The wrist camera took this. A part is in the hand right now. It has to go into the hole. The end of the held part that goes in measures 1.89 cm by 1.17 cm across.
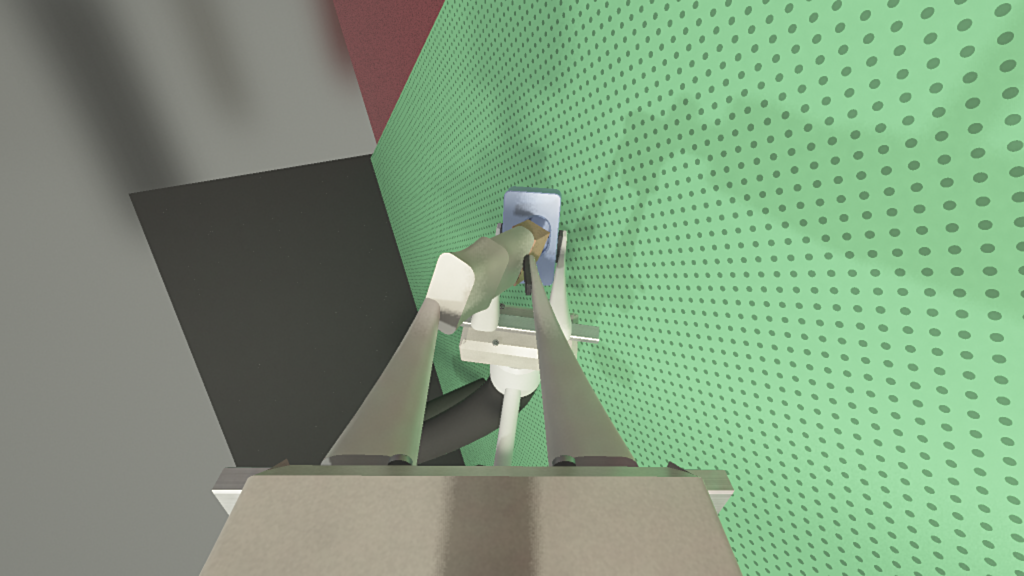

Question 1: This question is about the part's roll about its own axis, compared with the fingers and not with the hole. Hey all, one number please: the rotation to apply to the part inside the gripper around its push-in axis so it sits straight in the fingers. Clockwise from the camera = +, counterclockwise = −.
-21°
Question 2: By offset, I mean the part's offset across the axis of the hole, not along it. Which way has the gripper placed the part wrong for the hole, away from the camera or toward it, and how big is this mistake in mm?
Away from the camera, 1 mm.
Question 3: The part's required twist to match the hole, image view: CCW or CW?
CCW
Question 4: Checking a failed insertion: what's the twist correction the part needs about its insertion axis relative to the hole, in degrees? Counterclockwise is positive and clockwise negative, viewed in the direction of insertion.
21°
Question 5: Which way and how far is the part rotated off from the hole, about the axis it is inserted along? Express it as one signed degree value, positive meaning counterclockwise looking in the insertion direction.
-21°
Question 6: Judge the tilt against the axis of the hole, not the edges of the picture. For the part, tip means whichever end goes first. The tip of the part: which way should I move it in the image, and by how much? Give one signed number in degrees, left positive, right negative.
21°
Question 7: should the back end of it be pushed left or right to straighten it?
right
